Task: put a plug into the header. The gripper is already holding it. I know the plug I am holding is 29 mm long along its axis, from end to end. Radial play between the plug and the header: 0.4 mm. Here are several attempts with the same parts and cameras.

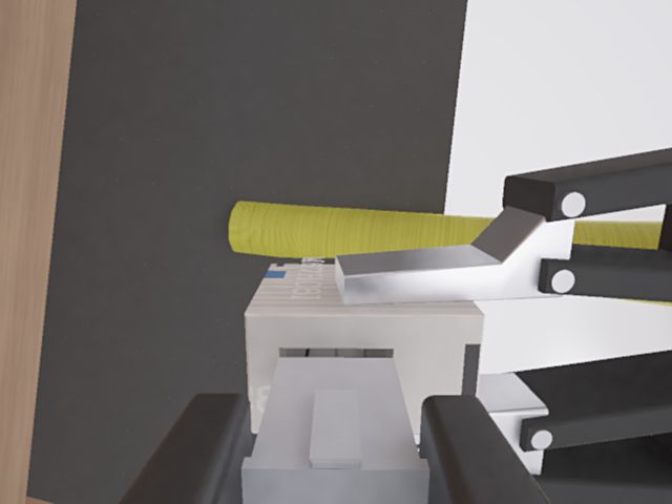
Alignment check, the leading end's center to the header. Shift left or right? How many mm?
0 mm
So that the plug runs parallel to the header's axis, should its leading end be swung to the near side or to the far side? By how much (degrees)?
0 degrees
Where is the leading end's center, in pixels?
(336, 377)
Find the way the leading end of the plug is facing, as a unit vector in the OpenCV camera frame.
[0.00, -0.24, 0.97]

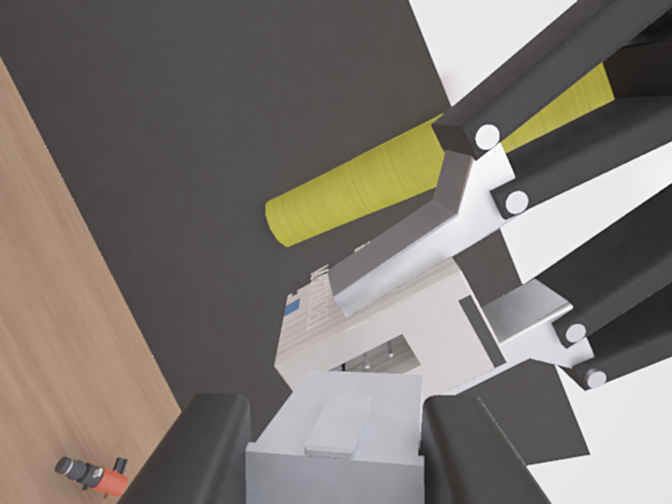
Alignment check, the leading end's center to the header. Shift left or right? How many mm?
Right, 1 mm
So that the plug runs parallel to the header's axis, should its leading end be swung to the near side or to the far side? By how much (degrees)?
Near side, 16 degrees
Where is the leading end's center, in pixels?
(365, 394)
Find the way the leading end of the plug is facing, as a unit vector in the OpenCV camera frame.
[0.21, -0.10, 0.97]

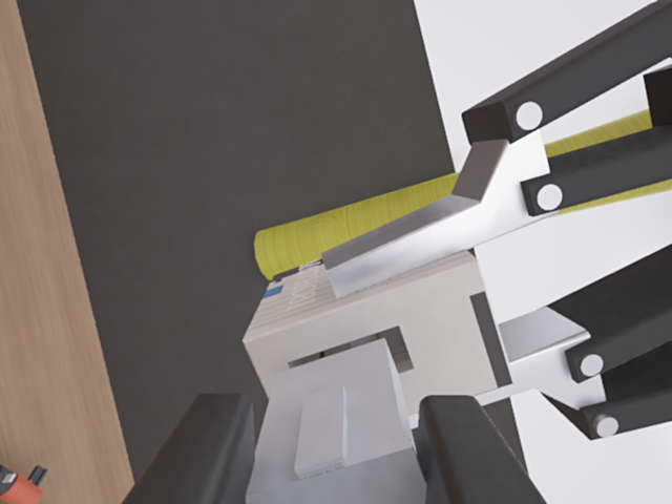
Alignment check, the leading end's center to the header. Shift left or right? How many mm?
Right, 2 mm
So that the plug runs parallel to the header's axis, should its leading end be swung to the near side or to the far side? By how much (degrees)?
Far side, 2 degrees
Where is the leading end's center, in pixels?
(338, 374)
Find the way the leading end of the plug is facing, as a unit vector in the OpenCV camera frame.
[0.02, -0.27, 0.96]

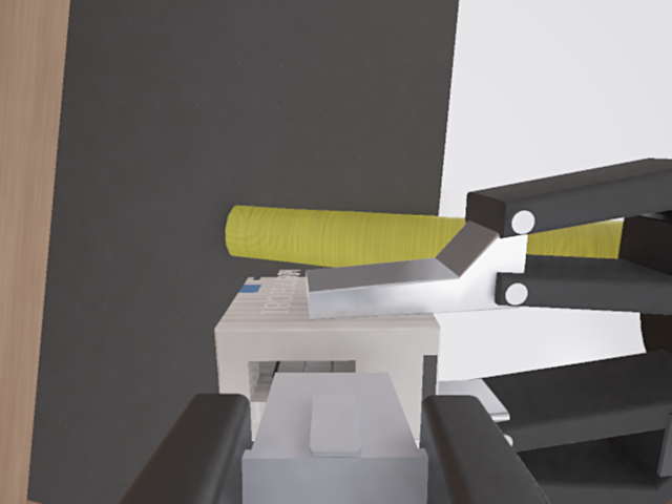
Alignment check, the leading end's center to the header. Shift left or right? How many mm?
Left, 6 mm
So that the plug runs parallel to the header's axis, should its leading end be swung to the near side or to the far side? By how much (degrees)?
Near side, 9 degrees
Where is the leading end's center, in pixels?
(332, 394)
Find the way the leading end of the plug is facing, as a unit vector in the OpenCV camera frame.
[-0.02, -0.09, 1.00]

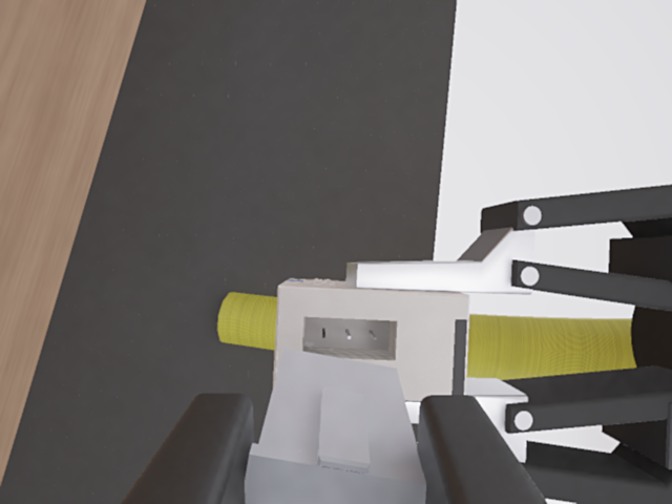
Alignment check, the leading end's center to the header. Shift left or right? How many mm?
Right, 4 mm
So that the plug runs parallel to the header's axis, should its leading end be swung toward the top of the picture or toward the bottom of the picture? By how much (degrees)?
Down, 15 degrees
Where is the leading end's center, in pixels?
(336, 377)
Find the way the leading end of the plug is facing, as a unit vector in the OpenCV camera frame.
[0.00, -0.24, 0.97]

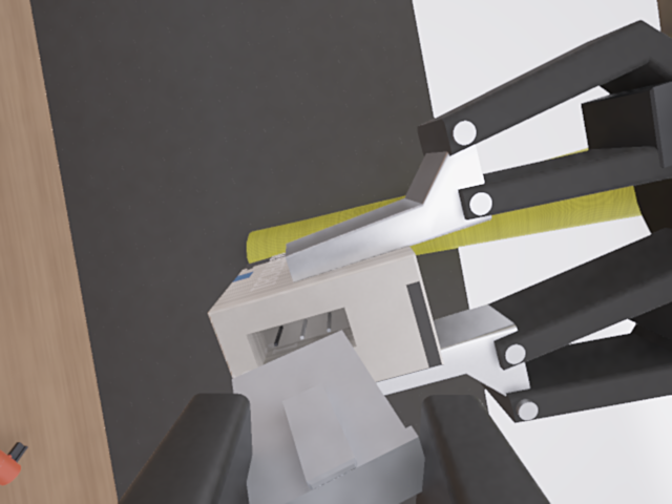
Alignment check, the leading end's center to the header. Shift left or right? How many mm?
0 mm
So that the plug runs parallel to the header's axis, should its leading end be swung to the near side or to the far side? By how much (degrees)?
Far side, 2 degrees
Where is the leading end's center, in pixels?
(295, 371)
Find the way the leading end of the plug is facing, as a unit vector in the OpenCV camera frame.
[-0.29, -0.31, 0.90]

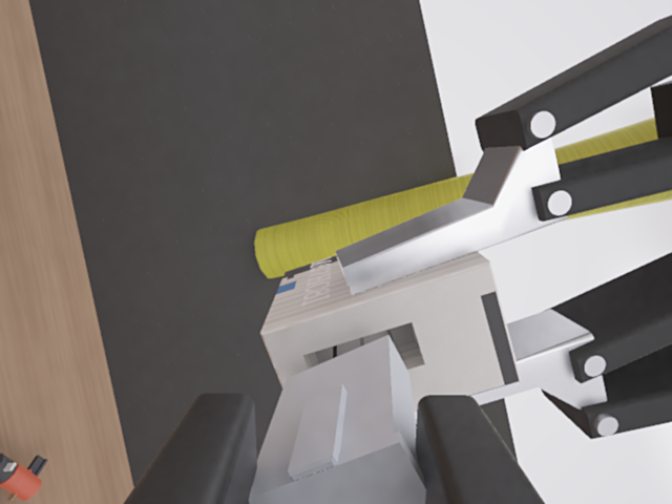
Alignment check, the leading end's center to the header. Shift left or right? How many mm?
Right, 3 mm
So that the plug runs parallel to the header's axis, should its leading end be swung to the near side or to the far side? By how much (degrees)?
Far side, 1 degree
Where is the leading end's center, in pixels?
(347, 375)
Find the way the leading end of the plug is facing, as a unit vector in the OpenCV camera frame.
[0.09, -0.27, 0.96]

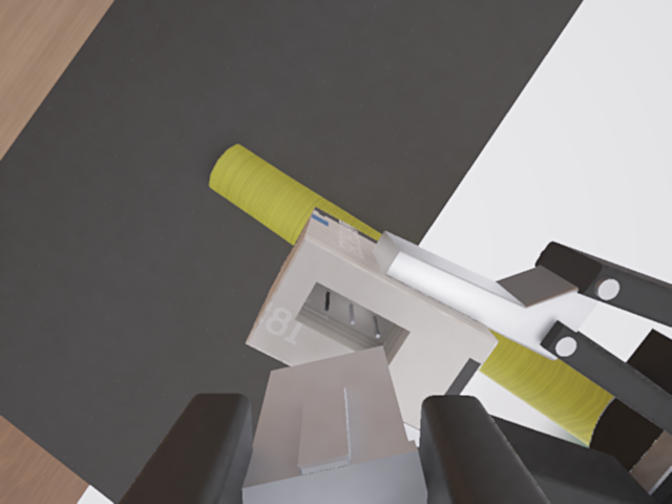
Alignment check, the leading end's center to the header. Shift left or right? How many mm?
Right, 4 mm
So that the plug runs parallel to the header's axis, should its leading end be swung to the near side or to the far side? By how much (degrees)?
0 degrees
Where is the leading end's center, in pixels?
(332, 377)
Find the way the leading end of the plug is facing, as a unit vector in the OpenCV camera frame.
[-0.02, -0.24, 0.97]
